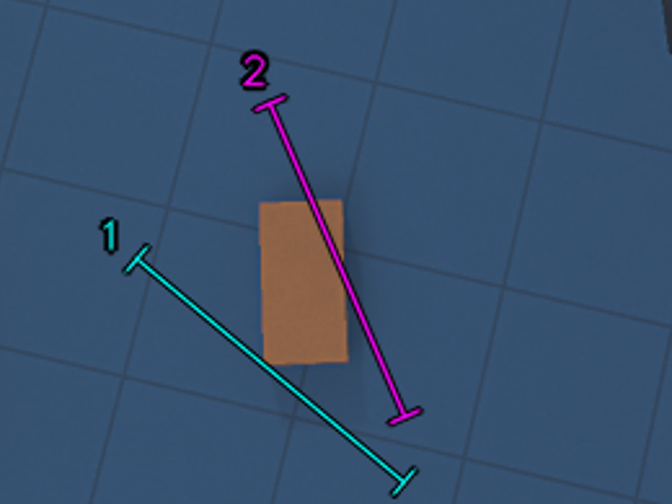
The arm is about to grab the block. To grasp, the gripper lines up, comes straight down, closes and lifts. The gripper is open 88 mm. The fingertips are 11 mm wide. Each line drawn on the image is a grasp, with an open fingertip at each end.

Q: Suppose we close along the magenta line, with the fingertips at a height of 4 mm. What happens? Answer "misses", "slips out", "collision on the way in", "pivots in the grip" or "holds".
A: slips out
